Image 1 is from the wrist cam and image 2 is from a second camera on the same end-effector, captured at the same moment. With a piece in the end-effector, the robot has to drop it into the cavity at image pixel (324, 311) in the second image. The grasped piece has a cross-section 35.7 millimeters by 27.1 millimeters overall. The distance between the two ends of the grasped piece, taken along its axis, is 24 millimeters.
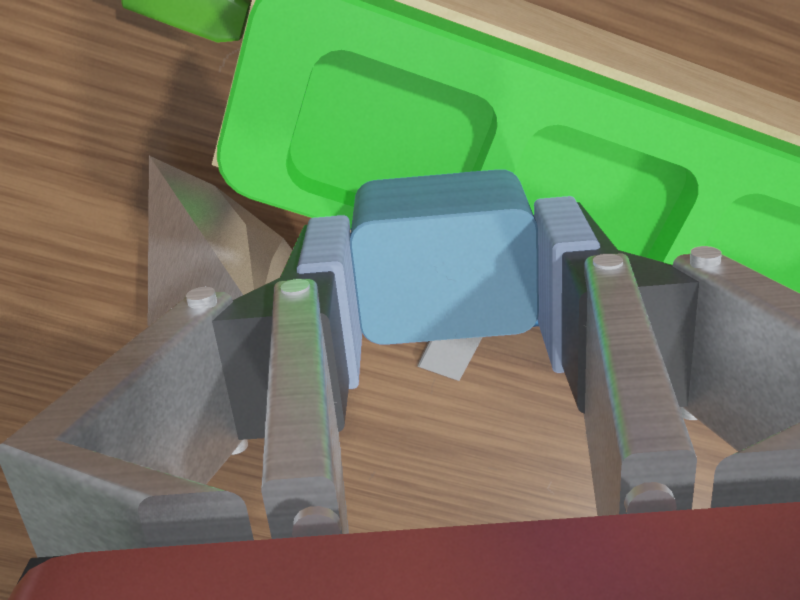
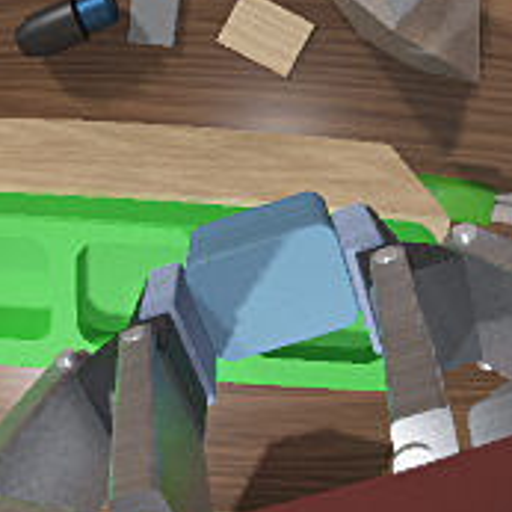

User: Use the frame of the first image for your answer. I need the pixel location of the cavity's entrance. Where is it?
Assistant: (390, 145)
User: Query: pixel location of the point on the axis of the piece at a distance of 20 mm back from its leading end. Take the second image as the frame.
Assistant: (272, 289)
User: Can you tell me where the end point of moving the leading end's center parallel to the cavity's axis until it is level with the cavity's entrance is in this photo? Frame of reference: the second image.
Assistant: (268, 254)
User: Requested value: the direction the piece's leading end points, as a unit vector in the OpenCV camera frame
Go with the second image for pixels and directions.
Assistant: [-0.01, -0.47, 0.89]
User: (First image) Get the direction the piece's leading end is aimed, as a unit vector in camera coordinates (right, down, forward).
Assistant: [-0.01, -0.47, 0.89]
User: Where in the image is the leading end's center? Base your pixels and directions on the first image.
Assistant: (440, 232)
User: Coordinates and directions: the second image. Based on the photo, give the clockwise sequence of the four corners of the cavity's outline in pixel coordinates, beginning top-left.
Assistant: (255, 252), (406, 264), (385, 365), (245, 356)
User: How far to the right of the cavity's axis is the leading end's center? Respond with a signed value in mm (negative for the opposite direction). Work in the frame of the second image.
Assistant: -11
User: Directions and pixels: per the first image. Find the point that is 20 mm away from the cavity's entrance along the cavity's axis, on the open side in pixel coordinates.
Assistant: (390, 177)
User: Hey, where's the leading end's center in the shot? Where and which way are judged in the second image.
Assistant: (268, 255)
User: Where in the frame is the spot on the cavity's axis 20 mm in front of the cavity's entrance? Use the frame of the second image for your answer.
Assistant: (333, 350)
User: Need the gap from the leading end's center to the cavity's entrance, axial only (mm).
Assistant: 0 mm
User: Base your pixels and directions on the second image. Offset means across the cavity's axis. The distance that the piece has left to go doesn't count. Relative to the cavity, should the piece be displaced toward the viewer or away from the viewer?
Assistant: Away from the viewer
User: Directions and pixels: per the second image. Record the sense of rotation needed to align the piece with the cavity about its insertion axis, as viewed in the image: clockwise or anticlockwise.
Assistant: clockwise
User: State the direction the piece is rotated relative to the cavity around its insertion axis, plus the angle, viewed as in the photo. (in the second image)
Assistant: counterclockwise, 24°
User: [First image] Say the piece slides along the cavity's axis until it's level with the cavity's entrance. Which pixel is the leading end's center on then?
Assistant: (440, 232)
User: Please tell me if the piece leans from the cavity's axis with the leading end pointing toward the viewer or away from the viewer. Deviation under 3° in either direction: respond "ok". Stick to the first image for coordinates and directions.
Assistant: ok
